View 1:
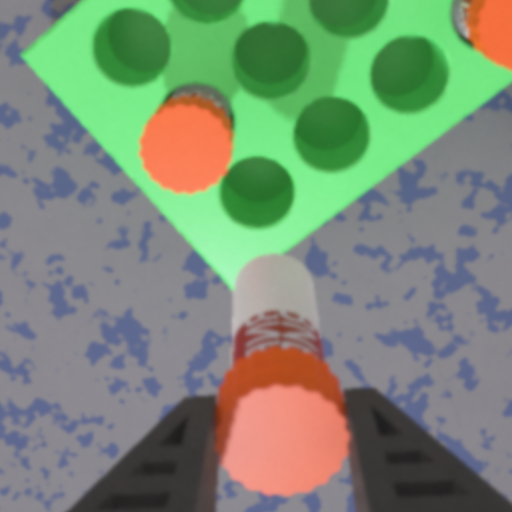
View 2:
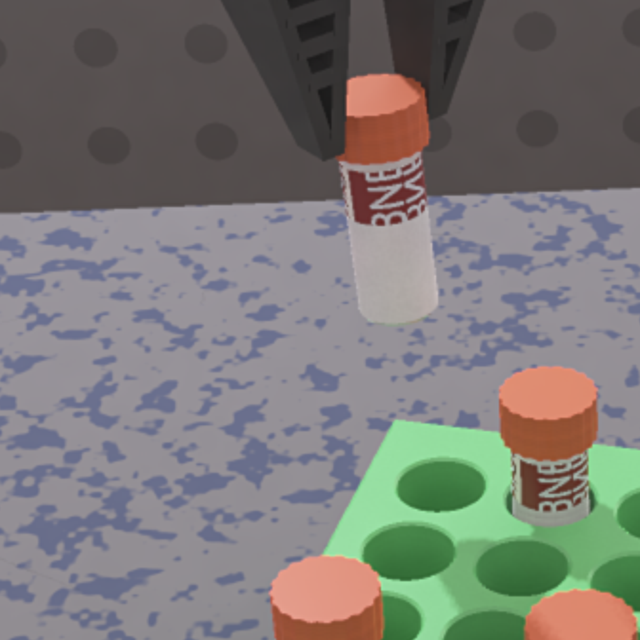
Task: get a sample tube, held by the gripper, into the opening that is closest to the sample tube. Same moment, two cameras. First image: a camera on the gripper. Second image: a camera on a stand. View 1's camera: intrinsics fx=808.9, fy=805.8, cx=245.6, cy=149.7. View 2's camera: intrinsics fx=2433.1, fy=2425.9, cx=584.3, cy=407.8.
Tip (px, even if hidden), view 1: x=273, y=286
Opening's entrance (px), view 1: x=257, y=192
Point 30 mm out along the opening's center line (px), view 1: x=255, y=241
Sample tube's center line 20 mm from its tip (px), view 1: x=276, y=346
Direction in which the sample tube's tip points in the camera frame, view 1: [0.00, -0.33, 0.94]
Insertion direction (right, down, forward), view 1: [0.02, -0.26, 0.96]
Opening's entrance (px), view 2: x=441, y=484
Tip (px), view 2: x=399, y=308
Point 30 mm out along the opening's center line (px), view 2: x=434, y=353
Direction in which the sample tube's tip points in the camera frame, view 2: [0.07, 0.85, 0.51]
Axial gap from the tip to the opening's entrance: 38.5 mm
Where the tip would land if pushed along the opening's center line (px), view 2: x=410, y=477
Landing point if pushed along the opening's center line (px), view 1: x=272, y=215

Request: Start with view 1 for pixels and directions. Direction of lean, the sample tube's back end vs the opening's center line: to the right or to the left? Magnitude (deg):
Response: 1 deg right

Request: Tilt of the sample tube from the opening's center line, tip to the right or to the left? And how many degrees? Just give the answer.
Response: 1 deg left

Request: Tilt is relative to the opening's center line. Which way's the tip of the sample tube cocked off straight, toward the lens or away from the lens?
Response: Toward

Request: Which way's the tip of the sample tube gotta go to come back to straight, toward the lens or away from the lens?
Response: Away

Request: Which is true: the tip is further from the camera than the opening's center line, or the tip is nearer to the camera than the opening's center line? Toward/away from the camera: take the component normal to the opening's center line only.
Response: Further

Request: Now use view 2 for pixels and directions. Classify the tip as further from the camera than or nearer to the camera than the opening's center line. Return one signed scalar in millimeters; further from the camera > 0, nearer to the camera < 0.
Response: 3.0

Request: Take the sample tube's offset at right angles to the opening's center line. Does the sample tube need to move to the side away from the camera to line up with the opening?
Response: No
